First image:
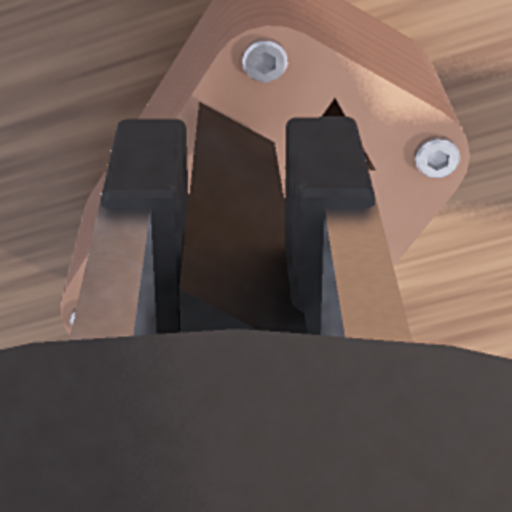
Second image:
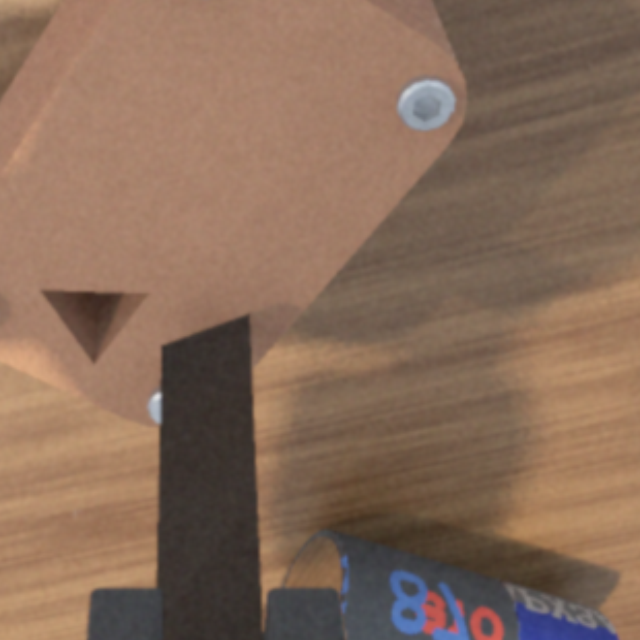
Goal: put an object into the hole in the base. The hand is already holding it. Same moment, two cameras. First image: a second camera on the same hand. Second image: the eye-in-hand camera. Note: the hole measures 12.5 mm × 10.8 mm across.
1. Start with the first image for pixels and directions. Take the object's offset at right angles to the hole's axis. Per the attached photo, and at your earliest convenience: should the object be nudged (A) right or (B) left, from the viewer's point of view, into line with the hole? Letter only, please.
A
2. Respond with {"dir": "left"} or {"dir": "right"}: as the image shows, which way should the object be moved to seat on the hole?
{"dir": "right"}
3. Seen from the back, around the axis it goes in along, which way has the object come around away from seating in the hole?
Counterclockwise
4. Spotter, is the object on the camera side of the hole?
Yes
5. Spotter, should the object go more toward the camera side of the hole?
No
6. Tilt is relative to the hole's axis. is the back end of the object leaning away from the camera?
no
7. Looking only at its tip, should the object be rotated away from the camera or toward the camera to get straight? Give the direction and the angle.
Toward the camera, 11°
